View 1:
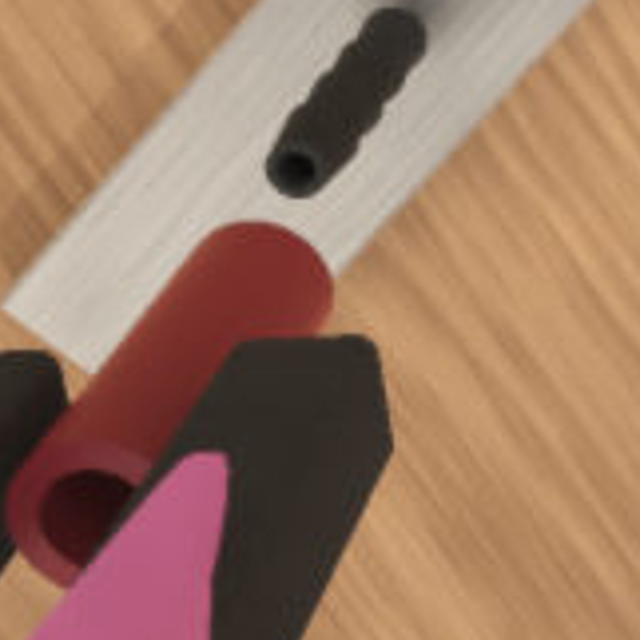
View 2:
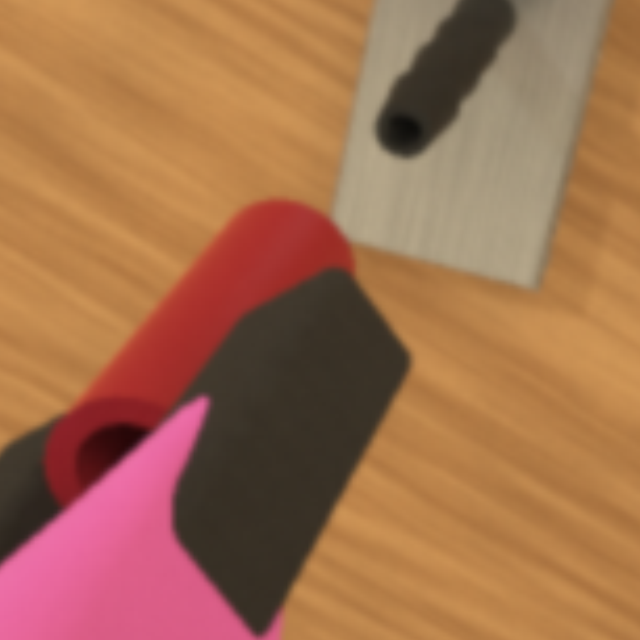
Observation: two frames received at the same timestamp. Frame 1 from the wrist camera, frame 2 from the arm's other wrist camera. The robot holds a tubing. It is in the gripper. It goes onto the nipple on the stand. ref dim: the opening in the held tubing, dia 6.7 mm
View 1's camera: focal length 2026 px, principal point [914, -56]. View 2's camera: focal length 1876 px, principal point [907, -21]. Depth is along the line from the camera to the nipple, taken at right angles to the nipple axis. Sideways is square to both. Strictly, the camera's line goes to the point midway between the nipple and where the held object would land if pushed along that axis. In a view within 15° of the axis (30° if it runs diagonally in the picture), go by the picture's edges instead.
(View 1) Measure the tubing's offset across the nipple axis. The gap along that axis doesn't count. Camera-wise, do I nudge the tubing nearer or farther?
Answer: farther

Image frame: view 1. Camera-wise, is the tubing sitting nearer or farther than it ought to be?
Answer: nearer

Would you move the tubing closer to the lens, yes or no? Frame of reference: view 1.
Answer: No

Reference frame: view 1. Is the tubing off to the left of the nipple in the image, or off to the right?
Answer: It's off to the right.
